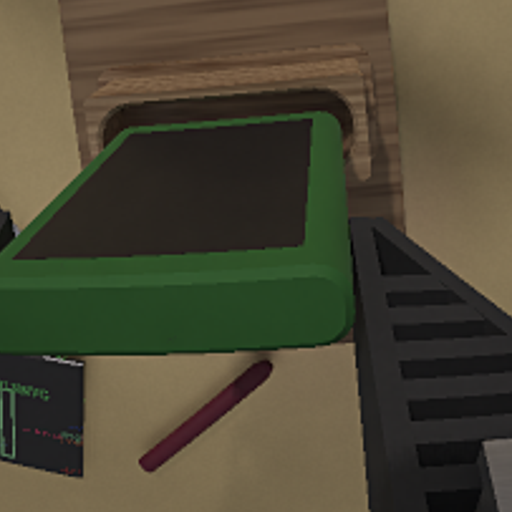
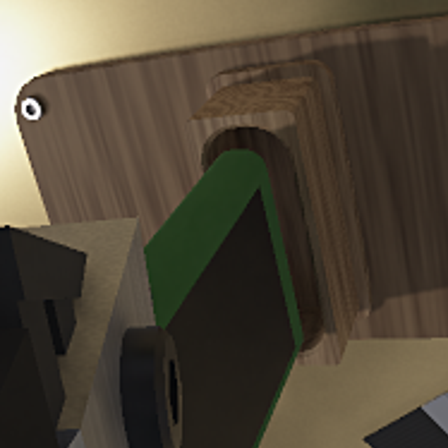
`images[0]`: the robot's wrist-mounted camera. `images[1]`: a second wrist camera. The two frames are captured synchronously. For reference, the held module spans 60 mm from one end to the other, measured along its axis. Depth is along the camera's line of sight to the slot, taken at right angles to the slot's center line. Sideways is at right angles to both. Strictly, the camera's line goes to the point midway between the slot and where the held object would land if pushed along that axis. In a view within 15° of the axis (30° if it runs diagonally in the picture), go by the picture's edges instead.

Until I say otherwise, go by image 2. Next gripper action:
It's lined up and straight, so slide it straight in.

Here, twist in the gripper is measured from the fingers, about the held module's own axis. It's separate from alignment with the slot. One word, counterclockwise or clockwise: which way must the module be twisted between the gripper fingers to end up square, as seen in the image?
clockwise

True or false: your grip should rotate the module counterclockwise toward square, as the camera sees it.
False
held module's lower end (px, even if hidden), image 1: [227, 143]
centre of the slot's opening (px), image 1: [225, 139]
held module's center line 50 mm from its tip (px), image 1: [168, 274]
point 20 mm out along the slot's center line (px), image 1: [208, 177]
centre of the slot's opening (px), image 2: [266, 250]
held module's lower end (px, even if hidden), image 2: [262, 254]
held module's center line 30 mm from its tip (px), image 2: [192, 379]
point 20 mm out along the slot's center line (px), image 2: [225, 325]
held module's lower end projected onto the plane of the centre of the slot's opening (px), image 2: [266, 247]
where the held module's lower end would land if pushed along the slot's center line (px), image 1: [229, 140]
